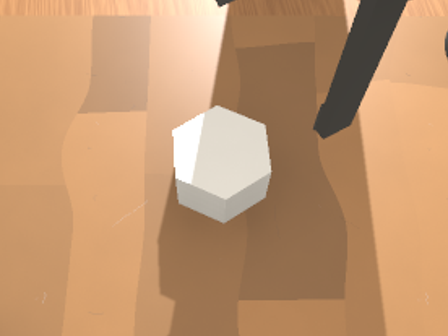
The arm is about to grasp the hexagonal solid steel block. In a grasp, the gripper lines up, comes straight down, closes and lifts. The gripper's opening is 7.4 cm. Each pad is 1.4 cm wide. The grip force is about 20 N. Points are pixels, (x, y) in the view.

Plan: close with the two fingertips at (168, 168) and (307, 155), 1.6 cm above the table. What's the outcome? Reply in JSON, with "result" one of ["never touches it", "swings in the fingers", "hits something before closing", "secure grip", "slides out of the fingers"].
{"result": "secure grip"}
